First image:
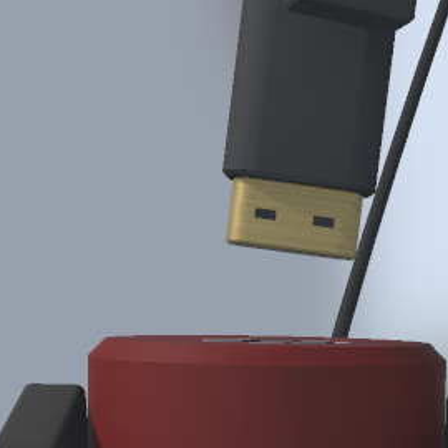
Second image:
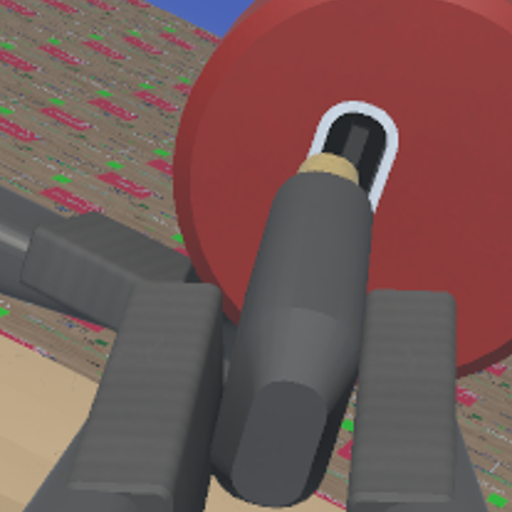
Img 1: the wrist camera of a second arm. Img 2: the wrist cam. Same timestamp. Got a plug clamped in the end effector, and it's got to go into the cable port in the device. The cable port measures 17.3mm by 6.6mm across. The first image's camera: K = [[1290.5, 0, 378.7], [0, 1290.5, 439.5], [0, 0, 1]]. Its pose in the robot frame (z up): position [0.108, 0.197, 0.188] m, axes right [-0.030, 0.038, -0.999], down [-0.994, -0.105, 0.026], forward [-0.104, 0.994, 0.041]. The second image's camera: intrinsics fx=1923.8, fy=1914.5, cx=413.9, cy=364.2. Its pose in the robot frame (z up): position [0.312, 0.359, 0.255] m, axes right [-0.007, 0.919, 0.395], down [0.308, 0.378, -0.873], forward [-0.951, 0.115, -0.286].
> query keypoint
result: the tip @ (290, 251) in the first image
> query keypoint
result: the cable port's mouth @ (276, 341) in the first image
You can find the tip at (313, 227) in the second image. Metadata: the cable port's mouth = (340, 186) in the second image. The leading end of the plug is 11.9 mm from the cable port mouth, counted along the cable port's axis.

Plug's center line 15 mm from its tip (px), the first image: (304, 136)
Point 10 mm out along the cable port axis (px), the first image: (277, 266)
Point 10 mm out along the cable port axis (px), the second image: (334, 211)
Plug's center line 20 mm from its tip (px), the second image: (300, 309)
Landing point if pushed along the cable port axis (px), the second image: (321, 196)
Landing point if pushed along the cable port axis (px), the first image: (289, 342)

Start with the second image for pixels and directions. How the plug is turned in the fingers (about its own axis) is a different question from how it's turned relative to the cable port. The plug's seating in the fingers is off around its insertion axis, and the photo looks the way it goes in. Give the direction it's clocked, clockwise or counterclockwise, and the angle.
clockwise, 15°

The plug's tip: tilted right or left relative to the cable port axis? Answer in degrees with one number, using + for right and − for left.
-2

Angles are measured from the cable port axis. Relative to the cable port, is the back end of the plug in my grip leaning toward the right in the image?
Yes

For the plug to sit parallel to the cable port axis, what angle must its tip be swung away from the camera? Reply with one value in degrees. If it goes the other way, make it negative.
6

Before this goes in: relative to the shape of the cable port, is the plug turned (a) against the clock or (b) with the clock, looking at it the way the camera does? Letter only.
a

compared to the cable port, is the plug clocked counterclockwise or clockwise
counterclockwise

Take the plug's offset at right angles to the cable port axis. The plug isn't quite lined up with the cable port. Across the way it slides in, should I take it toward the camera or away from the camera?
toward

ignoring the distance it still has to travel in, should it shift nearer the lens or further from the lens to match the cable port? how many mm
nearer the lens, 2 mm

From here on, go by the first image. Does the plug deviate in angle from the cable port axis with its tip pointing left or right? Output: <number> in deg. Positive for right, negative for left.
-6
